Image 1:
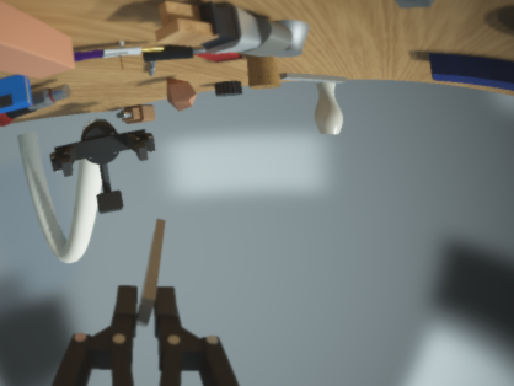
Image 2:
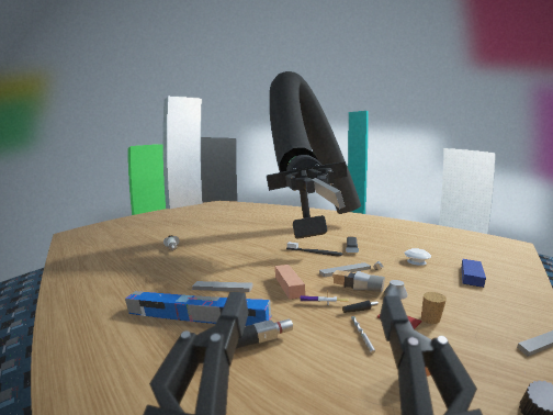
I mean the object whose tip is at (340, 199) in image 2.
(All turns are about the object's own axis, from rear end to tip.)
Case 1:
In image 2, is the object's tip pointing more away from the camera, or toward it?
Toward
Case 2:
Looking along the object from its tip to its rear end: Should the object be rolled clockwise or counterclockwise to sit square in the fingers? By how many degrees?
10.3° clockwise
